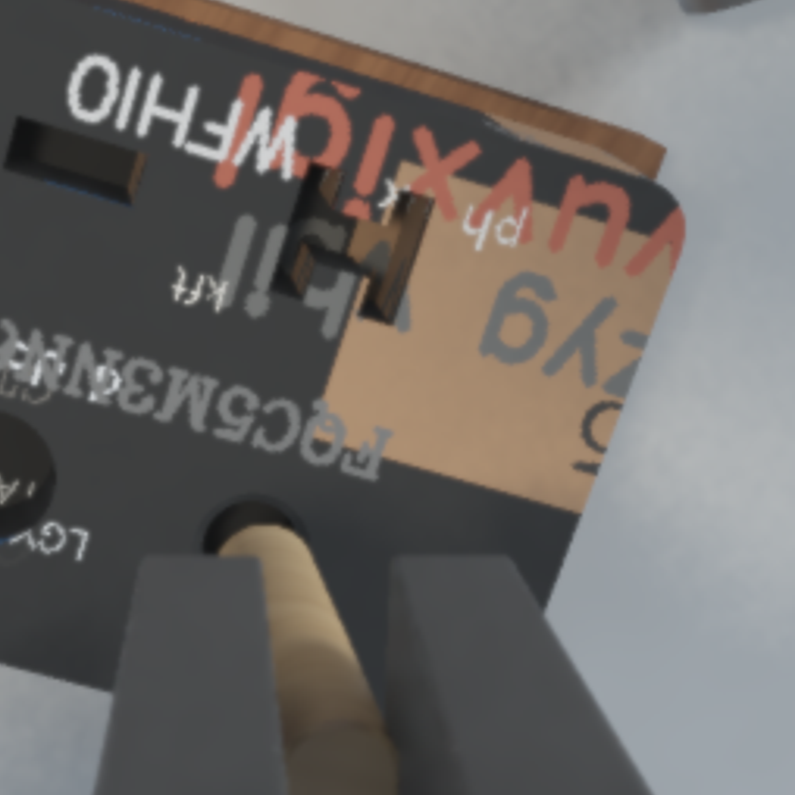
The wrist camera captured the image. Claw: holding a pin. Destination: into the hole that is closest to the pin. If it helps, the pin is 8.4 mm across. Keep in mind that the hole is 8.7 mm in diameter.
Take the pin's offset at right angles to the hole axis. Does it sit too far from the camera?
No.
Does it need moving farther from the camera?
Yes.
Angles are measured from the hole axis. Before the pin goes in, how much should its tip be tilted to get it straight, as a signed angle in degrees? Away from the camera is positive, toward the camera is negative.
-2°
